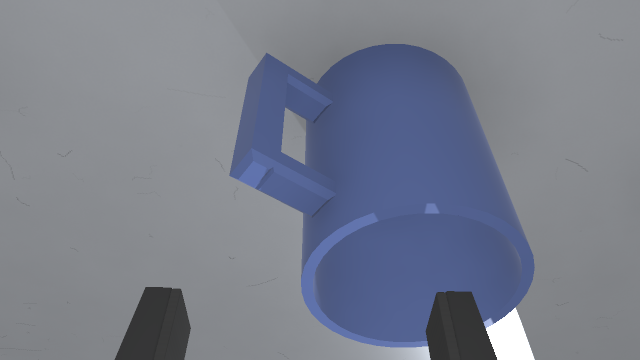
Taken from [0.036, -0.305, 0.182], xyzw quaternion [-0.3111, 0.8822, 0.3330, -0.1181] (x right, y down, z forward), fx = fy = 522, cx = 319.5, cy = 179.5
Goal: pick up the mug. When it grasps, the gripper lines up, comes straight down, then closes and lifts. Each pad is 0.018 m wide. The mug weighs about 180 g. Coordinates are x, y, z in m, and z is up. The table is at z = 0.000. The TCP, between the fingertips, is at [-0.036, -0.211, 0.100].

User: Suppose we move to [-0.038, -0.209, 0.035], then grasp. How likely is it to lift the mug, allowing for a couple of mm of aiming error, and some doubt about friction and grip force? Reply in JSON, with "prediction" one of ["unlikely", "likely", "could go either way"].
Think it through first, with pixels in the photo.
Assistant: Open fingertips: [224, 161] and [402, 164]
Their height above the table: 0.035 m
Way in: clear.
The fingers overlap it by 0.052 m from their tips.
Width at the pads: 0.005 m
Once gripped, the pads press on it about 10° from head-on.
Weight: about 180 g
Center of mass: [383, 169], 0.026 m horizontally from the middle of where it's gripped
The pads can hold that.
Answer: {"prediction": "likely"}

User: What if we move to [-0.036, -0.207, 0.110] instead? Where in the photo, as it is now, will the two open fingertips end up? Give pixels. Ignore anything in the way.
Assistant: [173, 347] and [426, 350]

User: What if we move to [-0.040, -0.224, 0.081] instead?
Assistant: [236, 235] and [463, 238]

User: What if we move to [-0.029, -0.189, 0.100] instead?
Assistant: [128, 335] and [358, 338]

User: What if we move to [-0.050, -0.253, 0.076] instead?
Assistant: [325, 179] and [563, 183]

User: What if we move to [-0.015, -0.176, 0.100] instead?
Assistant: [61, 337] and [290, 340]
